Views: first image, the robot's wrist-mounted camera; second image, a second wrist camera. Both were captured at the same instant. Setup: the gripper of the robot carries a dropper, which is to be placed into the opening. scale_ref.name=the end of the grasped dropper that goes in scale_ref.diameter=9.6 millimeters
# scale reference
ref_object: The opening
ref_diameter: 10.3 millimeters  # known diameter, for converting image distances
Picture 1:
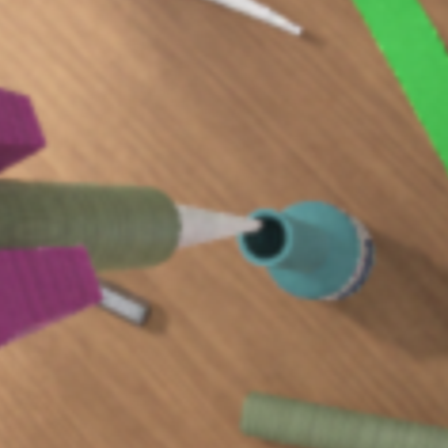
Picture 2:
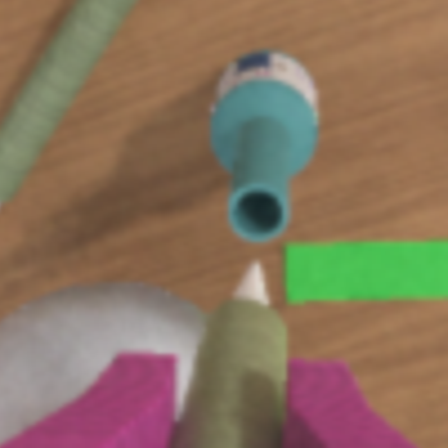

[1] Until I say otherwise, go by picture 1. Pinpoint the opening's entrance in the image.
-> [265, 237]
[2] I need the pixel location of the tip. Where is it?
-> [256, 224]
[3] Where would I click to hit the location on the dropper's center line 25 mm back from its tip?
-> [208, 225]
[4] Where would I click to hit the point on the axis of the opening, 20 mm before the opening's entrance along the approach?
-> [244, 231]
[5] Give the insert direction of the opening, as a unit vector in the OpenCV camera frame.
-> [0.46, 0.09, 0.88]
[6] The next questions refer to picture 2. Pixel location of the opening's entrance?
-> [258, 213]
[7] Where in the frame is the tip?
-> [255, 267]
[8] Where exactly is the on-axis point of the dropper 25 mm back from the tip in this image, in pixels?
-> [250, 298]
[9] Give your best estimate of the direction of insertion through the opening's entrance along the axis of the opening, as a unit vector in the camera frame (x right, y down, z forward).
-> [0.05, -0.50, 0.87]
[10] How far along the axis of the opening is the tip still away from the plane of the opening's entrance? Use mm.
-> Hard to tell from this far: probably 10 to 40 mm. A closer look would help.
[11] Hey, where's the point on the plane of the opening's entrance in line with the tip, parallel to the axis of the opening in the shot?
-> [257, 227]
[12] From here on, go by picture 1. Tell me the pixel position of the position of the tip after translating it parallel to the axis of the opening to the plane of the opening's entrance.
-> [278, 231]
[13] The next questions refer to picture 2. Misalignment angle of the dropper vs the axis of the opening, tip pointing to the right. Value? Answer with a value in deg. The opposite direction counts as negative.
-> 1
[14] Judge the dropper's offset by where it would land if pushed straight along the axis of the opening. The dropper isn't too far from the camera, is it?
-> Yes, it is.
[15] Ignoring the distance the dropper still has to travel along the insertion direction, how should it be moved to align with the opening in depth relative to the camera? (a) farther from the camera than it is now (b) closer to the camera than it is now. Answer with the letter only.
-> b
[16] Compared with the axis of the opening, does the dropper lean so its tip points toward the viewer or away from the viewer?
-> Away
